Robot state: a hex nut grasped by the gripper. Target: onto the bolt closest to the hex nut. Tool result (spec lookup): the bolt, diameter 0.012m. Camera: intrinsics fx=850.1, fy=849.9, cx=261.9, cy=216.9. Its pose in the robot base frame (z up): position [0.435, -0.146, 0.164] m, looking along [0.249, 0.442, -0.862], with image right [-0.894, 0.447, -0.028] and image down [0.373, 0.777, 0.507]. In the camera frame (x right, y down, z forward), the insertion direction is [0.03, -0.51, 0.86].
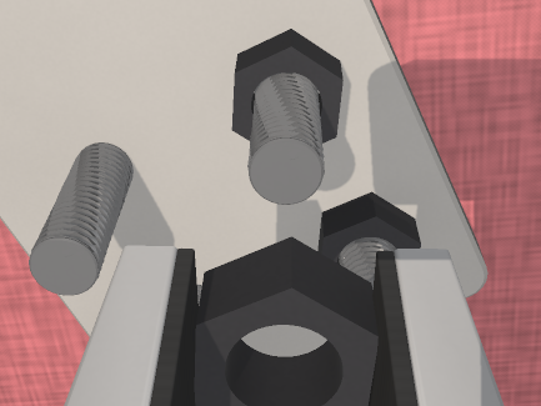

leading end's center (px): (284, 314)
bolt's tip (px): (285, 173)
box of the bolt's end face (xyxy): [248, 139, 323, 205]
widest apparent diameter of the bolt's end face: 75 px
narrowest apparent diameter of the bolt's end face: 66 px
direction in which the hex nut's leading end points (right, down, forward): [0.03, -0.51, 0.86]
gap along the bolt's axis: 35 mm
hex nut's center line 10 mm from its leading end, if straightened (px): (283, 370)
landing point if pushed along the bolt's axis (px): (285, 177)
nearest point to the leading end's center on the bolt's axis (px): (284, 310)
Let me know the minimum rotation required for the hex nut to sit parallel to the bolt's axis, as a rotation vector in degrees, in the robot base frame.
[0, 0, 0]
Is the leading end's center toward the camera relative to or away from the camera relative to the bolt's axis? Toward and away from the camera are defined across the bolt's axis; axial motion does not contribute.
away
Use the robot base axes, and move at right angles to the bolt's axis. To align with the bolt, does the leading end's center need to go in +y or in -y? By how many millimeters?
-y, 1 mm
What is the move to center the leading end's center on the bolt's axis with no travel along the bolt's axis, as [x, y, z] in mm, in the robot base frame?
[-0.3, -0.6, 0.0]
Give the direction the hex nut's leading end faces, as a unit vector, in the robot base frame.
[0.00, 0.00, -1.00]
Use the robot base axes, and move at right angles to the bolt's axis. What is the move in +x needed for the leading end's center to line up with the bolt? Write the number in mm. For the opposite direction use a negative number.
0
